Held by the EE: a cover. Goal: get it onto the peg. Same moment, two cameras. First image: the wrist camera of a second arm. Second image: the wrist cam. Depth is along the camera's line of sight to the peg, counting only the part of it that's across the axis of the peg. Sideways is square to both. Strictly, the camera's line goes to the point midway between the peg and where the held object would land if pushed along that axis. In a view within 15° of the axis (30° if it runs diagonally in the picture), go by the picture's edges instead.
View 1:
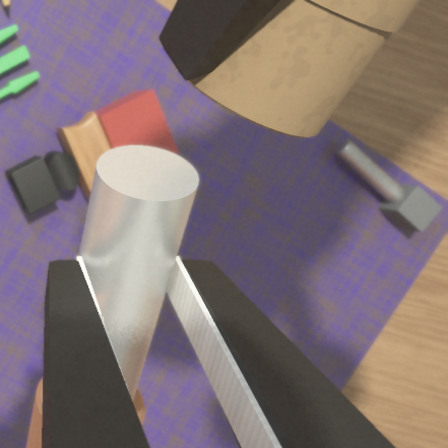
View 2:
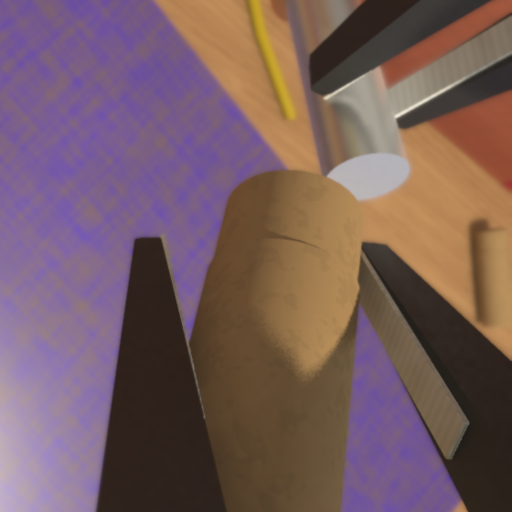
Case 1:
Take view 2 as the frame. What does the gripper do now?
Swing the cover's tail end 13 deg to the right and 14 deg away from the viewer, pivoting on its leading end. Move the cover 10.4 mm to the right and 5.6 mm away from the viewer. Then guide it straight on.
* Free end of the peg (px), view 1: (147,171)
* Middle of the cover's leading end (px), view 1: (243,94)
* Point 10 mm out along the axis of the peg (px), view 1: (167,91)
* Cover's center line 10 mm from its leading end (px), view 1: (298,10)
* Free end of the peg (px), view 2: (366,178)
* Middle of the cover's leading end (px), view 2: (292,215)
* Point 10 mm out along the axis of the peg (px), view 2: (381,237)
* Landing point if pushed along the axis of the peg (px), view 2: (284,174)
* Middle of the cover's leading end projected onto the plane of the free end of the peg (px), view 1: (226,148)
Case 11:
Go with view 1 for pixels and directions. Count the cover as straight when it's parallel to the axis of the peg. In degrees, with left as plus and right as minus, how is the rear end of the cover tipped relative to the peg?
-16°
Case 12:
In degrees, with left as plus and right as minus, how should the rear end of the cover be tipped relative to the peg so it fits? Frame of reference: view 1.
+16°
